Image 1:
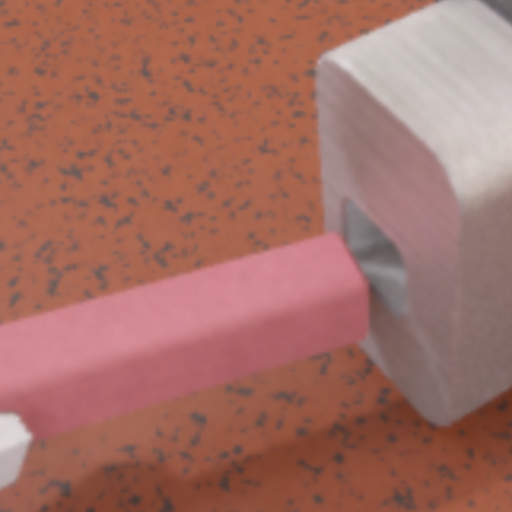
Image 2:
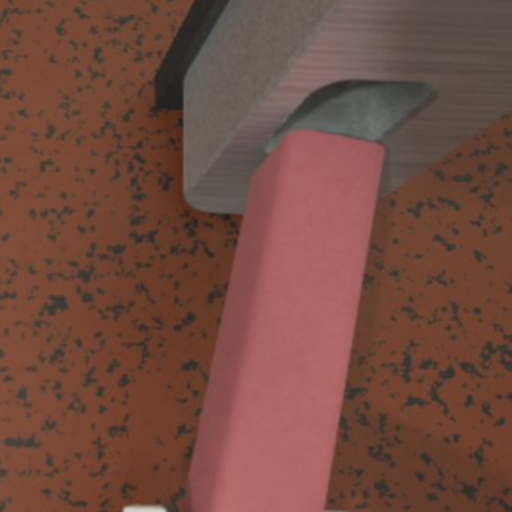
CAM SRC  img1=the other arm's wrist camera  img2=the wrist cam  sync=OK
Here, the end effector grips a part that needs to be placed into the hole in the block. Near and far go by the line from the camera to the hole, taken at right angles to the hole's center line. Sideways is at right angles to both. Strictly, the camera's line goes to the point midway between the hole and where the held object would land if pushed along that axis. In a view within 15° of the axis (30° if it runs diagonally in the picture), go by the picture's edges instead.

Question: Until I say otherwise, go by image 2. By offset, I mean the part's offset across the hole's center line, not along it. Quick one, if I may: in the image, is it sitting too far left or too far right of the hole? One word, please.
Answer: left
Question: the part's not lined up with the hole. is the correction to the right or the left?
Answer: to the right
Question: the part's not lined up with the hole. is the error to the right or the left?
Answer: to the left
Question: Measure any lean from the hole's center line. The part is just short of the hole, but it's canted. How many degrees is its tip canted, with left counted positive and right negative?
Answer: -9°
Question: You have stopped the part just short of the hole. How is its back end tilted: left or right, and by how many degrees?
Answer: Left, 9°
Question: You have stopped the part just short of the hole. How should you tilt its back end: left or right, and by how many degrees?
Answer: Right, 9°
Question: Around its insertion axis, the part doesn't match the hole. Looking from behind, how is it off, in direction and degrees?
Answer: Counter-clockwise by 3°
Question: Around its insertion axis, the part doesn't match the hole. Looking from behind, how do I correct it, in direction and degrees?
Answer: Clockwise by 3°
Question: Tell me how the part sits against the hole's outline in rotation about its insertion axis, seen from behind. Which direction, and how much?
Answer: Counterclockwise, 3 degrees
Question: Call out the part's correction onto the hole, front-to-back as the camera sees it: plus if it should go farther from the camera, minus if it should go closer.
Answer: -4.3 mm
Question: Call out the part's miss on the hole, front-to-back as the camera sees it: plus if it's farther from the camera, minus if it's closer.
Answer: +4.3 mm
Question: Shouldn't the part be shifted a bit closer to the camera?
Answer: Yes
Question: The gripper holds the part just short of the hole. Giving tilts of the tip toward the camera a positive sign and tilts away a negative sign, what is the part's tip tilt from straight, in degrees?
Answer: -9°
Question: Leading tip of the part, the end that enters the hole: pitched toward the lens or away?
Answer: Away
